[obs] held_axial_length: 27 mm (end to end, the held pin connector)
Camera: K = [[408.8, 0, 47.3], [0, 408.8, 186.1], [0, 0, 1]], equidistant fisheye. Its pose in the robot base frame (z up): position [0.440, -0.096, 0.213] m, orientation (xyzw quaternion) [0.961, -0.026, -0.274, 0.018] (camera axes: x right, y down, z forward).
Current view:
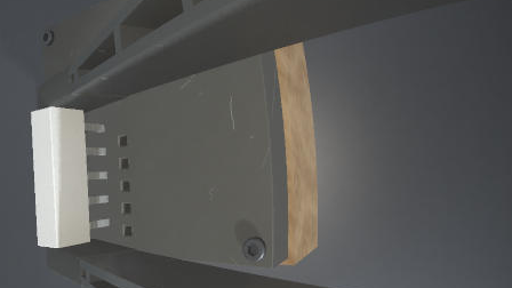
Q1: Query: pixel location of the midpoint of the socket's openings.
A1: (125, 185)

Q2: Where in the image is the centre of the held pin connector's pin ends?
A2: (104, 175)

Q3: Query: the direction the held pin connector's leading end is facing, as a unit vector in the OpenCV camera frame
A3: [0.75, -0.05, 0.66]

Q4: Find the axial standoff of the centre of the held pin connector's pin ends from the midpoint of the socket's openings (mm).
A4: 8.9

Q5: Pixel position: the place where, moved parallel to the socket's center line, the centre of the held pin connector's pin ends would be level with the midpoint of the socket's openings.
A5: (121, 174)

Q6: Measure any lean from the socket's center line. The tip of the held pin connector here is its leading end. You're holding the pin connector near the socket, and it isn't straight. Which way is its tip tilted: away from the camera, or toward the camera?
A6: away

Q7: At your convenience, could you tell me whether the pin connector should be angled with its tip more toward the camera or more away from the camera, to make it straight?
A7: Toward

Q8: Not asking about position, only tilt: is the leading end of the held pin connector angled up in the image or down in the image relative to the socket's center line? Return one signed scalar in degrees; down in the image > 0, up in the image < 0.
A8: 1

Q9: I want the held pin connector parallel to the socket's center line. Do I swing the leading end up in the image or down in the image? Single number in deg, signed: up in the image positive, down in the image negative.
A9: 1

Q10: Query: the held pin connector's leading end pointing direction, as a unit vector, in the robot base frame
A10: [0.29, -0.01, -0.96]

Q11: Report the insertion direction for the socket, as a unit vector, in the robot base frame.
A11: [0.33, 0.00, -0.94]

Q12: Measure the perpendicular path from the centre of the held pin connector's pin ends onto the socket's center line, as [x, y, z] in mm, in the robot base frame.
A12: [1.4, -4.1, 0.5]

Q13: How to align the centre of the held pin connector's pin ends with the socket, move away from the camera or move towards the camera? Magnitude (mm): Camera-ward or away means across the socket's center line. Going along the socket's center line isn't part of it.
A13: 1.4 mm towards

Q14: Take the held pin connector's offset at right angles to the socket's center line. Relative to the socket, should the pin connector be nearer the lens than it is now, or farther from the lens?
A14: Nearer
